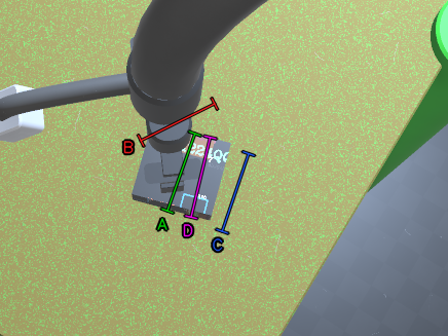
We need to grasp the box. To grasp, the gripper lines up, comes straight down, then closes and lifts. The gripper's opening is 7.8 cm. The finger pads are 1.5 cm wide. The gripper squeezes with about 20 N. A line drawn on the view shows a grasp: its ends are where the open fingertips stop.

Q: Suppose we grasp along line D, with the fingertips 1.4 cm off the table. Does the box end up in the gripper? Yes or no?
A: Yes
